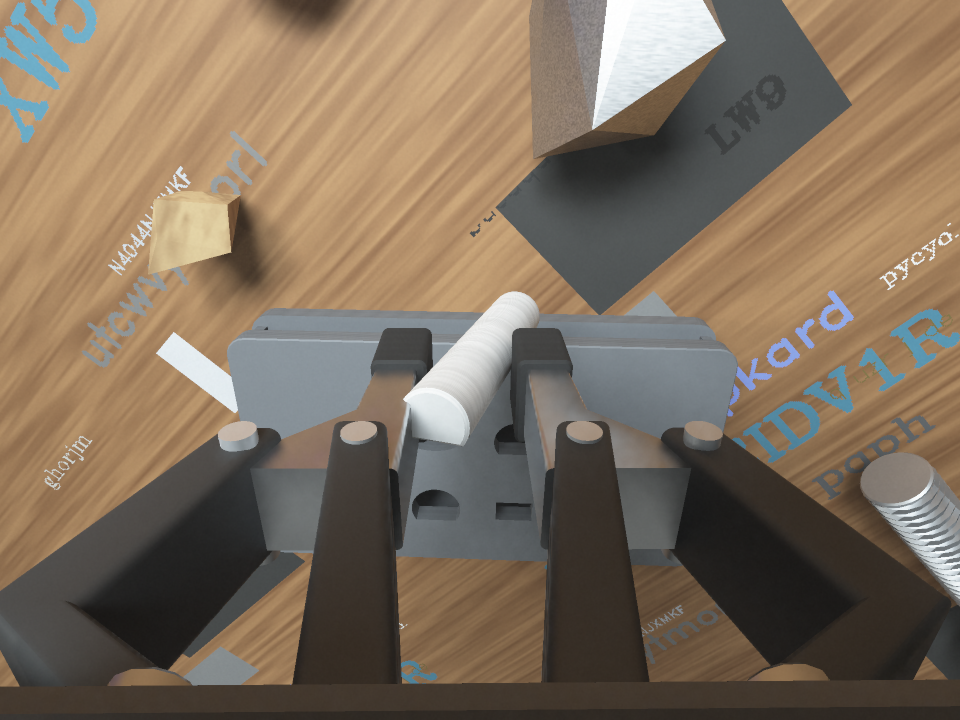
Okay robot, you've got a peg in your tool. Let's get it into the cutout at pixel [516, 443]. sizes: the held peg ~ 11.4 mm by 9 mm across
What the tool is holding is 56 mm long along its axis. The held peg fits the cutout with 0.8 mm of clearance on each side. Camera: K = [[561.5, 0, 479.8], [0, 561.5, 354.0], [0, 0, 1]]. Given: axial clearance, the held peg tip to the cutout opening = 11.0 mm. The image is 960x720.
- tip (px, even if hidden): [516, 314]
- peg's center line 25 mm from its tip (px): [487, 351]
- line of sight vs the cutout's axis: 34 deg
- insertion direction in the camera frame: [0.04, -0.42, 0.91]
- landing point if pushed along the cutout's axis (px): [515, 298]
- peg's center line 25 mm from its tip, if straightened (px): [518, 359]
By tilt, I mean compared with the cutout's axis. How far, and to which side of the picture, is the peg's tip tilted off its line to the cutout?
14° to the right
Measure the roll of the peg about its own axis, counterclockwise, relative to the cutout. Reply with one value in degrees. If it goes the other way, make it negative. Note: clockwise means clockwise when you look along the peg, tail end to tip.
0
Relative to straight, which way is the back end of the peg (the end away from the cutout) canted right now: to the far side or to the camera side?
Camera side
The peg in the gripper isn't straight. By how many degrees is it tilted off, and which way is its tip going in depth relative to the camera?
4°, tip away from the camera
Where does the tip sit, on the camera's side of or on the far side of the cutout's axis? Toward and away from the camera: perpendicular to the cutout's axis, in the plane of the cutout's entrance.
camera's side
